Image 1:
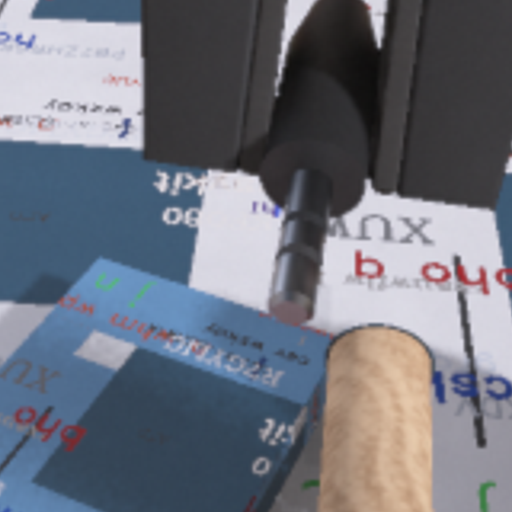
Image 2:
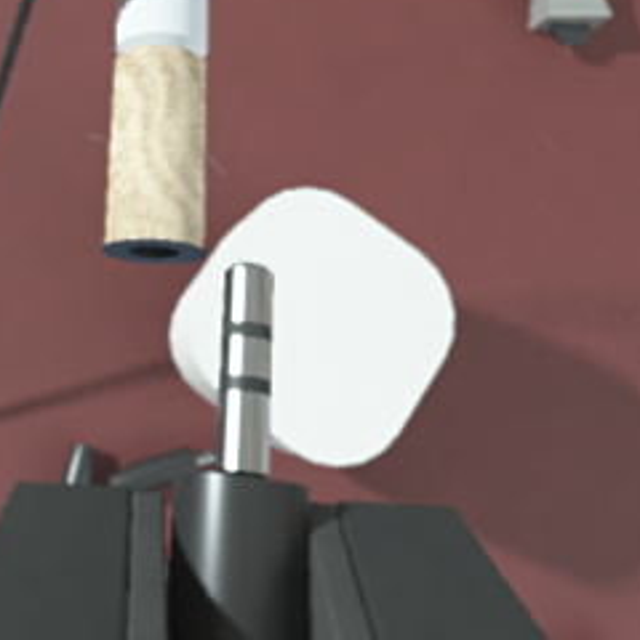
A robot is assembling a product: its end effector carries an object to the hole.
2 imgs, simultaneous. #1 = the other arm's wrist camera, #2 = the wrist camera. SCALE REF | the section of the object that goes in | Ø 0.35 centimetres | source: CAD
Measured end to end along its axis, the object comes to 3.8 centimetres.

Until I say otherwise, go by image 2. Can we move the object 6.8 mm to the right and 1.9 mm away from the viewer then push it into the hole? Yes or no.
No. That move goes the wrong way. Swing the object's rear end 2° to the right, pivoting on its tip. Move the object 6.8 mm to the left and 1.9 mm away from the viewer. Then slide it straight in.
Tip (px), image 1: (289, 313)
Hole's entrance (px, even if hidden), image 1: (379, 363)
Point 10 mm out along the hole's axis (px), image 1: (382, 262)
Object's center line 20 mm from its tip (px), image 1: (320, 132)
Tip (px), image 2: (249, 266)
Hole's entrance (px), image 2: (154, 251)
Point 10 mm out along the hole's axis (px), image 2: (148, 395)
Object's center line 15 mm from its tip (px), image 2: (240, 498)
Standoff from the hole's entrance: 1.3 mm
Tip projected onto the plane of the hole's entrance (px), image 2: (249, 248)
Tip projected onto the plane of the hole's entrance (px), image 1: (288, 326)

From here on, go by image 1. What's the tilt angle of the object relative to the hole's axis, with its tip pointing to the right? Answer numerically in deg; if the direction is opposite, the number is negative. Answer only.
-3

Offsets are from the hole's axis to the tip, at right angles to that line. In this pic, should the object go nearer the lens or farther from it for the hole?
Farther
